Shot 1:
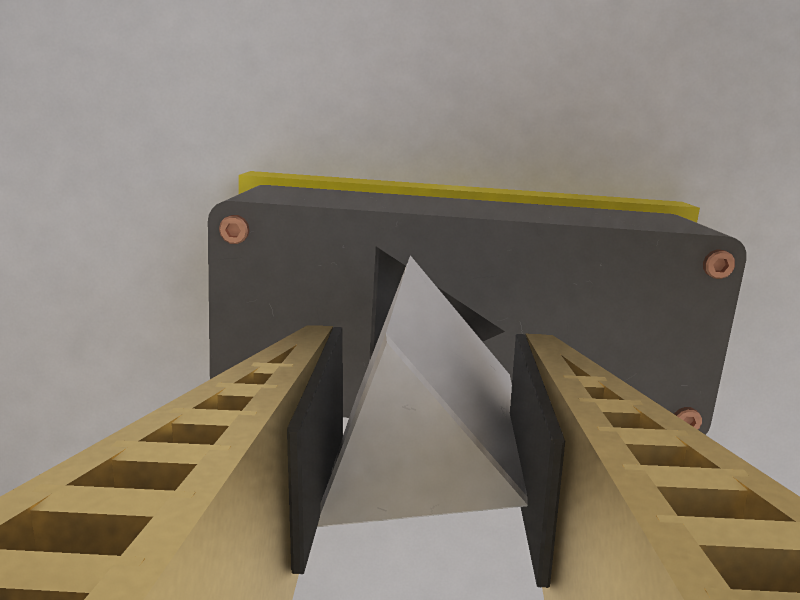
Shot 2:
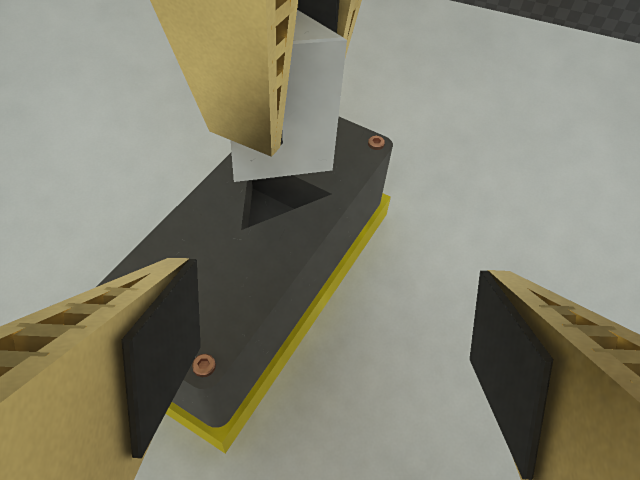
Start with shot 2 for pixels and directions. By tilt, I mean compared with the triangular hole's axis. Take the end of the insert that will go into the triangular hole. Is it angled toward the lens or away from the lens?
Toward the lens
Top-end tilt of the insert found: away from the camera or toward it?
The top end is tilted 3.0° away from the camera.
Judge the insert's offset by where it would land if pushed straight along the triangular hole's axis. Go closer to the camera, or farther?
Farther.
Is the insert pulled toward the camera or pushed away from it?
pulled
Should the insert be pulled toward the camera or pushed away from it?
pushed
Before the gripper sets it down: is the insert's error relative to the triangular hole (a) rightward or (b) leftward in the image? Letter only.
a
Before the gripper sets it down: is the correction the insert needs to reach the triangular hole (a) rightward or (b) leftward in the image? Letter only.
b
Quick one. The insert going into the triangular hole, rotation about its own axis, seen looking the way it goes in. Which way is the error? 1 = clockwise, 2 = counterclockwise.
1
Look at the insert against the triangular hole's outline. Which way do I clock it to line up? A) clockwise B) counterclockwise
B
